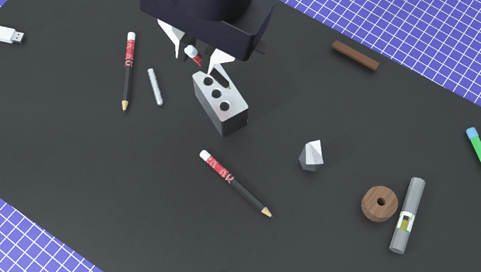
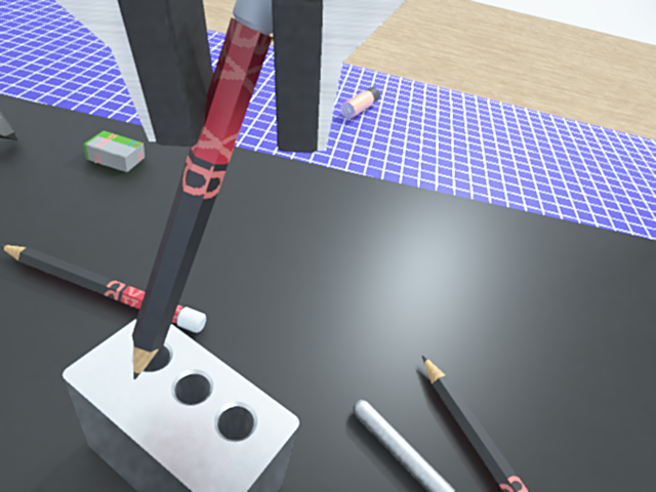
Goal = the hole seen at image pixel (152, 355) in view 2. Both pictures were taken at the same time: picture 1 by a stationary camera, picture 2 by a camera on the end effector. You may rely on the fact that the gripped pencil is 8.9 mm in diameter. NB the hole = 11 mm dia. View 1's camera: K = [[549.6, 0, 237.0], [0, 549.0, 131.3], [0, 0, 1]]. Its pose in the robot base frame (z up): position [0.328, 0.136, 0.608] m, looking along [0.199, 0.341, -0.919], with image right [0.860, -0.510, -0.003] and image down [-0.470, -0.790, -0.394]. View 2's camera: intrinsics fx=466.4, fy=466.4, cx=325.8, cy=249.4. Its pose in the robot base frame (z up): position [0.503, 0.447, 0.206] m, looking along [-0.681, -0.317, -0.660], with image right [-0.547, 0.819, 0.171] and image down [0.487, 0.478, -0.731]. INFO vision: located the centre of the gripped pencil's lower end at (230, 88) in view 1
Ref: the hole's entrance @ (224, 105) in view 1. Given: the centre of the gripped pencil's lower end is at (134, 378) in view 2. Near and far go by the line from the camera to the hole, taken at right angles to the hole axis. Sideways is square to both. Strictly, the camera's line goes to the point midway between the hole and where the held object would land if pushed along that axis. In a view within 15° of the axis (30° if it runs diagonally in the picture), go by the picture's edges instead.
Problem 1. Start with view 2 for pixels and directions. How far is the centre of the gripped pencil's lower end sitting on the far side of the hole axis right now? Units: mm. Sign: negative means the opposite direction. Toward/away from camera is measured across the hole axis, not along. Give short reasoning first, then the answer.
View 2: bottom at (134, 378), hole at (152, 355)
View 1: bottom at (230, 88), hole at (224, 105)
Let g be the gap along the axis, d the offset away from view 2's camera, and s the offset to the right in view 2
s ≈ -5.8 mm
In view 2 it looks -5.5 mm out along the axis: 0.58 g + 0.81 d + 0.02 s = -5.5
In view 1 it looks 17.8 mm out along the axis: 0.44 g - 0.89 d + 0.1 s = 17.8
Solving: g = 11.6 mm, d = -14.9 mm
Answer: -14.9
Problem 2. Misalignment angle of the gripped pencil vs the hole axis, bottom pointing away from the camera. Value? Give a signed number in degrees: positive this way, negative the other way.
-8
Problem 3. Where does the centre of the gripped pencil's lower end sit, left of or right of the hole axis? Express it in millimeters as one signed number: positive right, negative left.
-5.8
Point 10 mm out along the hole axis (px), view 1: (224, 101)
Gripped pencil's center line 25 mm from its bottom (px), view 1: (222, 81)
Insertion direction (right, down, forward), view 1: [0.00, 0.39, 0.92]
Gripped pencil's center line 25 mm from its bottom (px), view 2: (157, 310)
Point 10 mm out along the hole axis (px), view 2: (149, 336)
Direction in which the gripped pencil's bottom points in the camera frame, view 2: [-0.40, 0.82, 0.40]
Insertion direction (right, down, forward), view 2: [-0.17, 0.73, 0.66]
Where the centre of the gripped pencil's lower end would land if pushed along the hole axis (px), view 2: (138, 400)
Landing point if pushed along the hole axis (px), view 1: (230, 93)
